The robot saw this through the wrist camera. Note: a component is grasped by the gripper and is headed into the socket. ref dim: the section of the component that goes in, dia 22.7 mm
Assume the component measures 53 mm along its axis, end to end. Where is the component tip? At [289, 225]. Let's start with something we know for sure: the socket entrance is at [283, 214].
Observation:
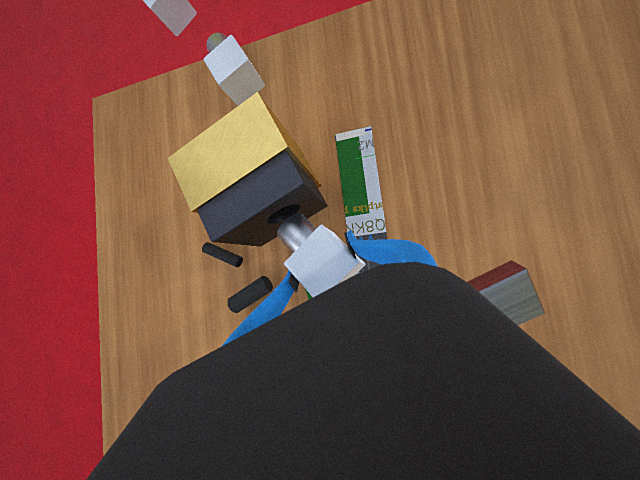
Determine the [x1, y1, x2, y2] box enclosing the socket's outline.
[267, 204, 300, 223]
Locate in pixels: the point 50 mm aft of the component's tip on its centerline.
[341, 279]
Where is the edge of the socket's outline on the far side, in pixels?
[286, 219]
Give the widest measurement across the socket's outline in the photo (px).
36 px
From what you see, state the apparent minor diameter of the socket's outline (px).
12 px
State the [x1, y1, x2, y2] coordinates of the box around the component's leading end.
[276, 213, 301, 237]
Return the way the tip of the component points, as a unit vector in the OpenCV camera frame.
[-0.67, -0.68, 0.29]
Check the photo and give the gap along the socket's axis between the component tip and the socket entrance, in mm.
8.6 mm
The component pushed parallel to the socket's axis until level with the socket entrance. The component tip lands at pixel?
[284, 214]
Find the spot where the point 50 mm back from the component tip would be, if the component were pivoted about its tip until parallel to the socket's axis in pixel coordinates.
[324, 292]
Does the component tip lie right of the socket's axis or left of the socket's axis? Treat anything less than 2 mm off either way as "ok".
ok
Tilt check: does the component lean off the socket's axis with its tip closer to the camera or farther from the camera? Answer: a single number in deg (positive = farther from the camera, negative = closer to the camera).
8.6
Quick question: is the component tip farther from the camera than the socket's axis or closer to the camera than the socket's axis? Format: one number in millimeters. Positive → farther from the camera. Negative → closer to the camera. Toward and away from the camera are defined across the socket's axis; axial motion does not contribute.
0.0
